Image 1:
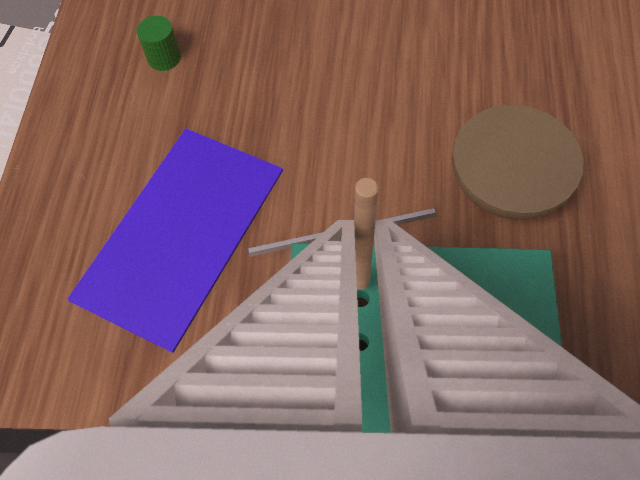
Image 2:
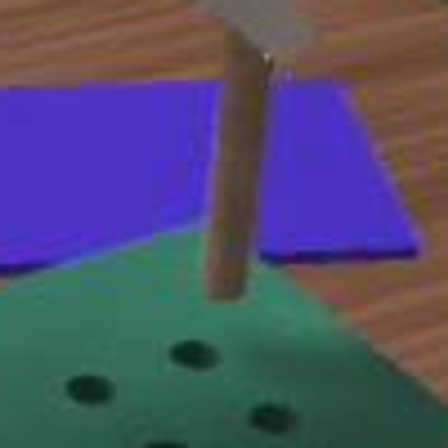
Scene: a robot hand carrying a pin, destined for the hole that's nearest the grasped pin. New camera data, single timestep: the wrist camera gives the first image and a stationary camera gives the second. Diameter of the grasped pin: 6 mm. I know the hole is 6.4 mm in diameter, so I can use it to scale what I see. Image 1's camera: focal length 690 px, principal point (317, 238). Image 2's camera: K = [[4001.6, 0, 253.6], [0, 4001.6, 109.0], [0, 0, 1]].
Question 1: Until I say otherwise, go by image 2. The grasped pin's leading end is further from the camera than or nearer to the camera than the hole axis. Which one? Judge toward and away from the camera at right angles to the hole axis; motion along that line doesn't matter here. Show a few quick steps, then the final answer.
Image 2: tip at (220, 292), hole at (195, 354)
Image 1: tip at (361, 281), hole at (360, 298)
Let g be the gap along the axis, d the offset away from image 2's camera, and s the offset to the right in image 2
s ≈ 2.2 mm
In image 2 it looks 7.9 mm out along the axis: 0.84 g + 0.55 d = 7.9
In image 1 it looks -0.2 mm across the axis (right is positive): -0.79 d + 0.62 s = -0.2
Solving: g = 8.1 mm, d = 2.0 mm
Final answer: further
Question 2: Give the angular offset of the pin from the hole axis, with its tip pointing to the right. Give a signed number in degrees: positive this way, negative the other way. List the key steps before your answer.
Tip at (220, 292)
30 mm back along its center line: (245, 78)
If it were straight, that would be at (245, 78)
The difference has a component of 0.0 px to the right
At about 8.46 px/mm, that's 0.0 / 8.46 = 0.0 mm
Its top leans asin(0.0 / 30) = 0° that way
Final answer: 0
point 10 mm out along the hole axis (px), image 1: (361, 287)
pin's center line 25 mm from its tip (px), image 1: (362, 250)
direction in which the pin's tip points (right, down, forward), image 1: [0.03, 0.44, 0.90]
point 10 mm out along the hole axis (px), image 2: (203, 286)
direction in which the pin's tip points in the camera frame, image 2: [-0.10, 0.86, 0.49]
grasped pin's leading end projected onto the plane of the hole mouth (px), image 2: (214, 348)
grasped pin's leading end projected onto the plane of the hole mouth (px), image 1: (360, 291)
